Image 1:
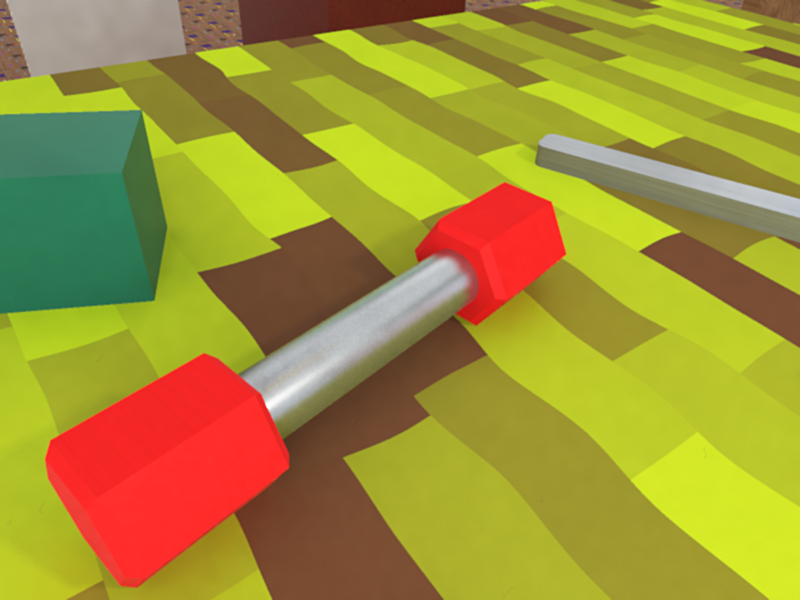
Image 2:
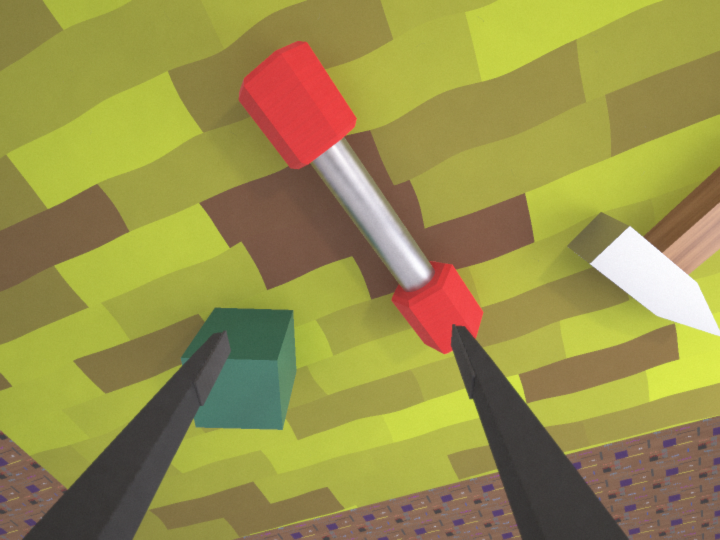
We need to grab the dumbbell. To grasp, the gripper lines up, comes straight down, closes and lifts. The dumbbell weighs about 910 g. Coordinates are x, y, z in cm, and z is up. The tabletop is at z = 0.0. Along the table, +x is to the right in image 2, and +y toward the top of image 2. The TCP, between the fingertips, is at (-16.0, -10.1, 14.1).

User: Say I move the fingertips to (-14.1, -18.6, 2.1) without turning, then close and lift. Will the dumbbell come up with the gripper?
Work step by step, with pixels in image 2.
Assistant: Open fingertips: (328, 338) and (429, 335)
Their height above the table: 2.1 cm
Way in: a finger hits the dumbbell at (439, 348).
Answer: No.

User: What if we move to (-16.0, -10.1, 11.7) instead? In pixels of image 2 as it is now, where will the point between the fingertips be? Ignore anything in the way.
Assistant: (342, 300)

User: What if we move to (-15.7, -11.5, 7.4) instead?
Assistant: (355, 280)
